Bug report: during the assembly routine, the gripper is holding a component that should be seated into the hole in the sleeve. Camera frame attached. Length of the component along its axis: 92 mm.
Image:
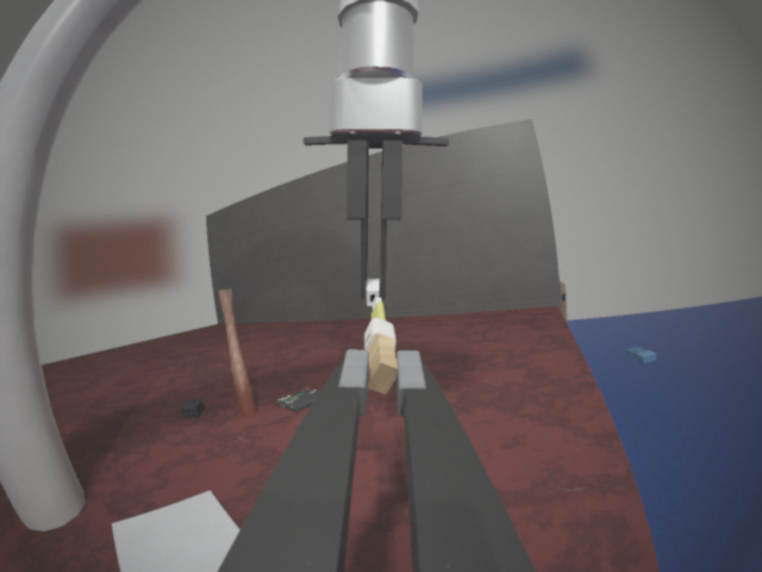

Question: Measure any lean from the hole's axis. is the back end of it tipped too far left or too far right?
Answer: right

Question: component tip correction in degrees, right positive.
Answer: 3.5

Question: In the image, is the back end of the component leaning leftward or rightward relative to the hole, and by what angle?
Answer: Rightward, 3.5°

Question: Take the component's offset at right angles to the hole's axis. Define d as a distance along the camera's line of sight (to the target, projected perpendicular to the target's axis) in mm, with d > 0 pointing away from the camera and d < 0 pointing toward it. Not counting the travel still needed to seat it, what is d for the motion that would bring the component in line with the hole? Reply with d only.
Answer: 5.8

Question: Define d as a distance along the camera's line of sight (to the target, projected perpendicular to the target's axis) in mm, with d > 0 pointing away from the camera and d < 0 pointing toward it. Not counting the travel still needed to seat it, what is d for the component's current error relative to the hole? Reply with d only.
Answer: -5.8

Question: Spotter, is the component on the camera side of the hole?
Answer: Yes

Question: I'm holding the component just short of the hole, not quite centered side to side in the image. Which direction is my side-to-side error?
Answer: Rightward.

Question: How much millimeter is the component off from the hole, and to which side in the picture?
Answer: 2.9 mm to the right

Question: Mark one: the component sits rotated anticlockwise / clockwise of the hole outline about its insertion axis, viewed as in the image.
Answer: clockwise

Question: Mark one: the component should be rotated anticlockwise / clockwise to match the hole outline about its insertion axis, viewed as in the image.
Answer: anticlockwise
